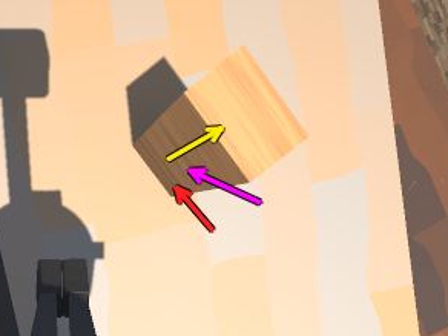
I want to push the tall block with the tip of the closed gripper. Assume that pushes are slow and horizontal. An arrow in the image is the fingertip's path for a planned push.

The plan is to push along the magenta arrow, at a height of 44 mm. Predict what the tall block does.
It slides, and turns clockwise by about 30° (seen from above).

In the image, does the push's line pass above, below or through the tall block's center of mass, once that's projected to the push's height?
Below it

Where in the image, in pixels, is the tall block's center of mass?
(197, 142)

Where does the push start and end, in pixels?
From (259, 202) to (190, 170)
